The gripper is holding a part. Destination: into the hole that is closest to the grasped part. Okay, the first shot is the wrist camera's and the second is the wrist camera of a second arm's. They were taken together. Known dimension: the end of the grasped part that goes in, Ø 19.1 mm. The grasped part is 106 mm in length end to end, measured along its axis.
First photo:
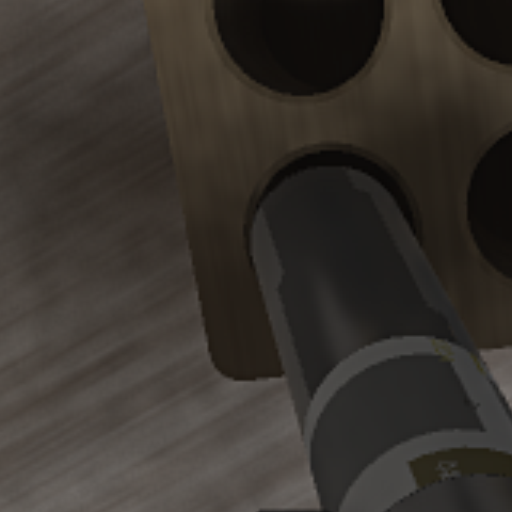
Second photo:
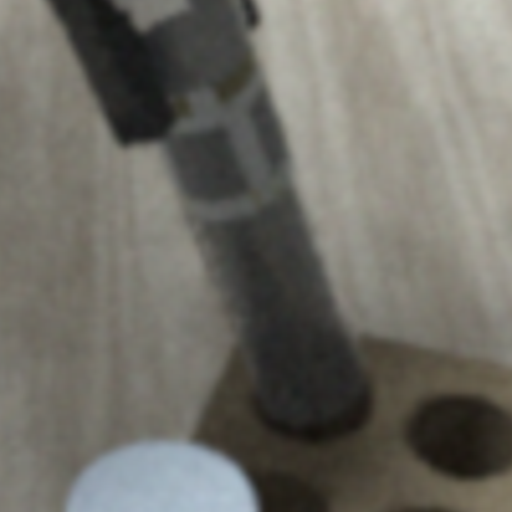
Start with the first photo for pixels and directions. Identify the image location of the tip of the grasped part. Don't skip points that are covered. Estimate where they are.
(327, 239)

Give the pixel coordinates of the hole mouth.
(333, 235)

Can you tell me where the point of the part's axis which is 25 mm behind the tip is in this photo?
(359, 317)

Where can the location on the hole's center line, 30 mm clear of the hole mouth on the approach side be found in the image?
(312, 267)

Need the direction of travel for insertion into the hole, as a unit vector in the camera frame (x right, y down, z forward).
[-0.02, -0.31, 0.95]

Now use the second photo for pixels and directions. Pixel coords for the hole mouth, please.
(313, 396)

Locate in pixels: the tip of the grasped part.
(314, 382)

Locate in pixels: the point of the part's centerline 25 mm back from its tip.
(278, 288)

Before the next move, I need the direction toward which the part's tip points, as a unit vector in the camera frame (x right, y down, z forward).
[0.21, 0.73, 0.65]

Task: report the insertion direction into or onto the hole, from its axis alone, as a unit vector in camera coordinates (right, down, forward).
[-0.09, 0.82, 0.57]

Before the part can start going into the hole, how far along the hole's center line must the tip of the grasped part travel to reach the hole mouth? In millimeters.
3 mm

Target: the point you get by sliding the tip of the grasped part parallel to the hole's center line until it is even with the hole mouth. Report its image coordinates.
(313, 394)

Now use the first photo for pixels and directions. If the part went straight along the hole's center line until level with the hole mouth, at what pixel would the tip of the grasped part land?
(329, 236)

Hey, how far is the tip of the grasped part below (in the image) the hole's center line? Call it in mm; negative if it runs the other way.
0

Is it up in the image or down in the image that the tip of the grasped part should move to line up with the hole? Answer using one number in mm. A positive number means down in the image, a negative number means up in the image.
0

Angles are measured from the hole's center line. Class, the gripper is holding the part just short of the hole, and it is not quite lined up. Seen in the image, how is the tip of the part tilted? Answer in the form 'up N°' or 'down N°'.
up 13°

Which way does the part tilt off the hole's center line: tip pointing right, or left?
left
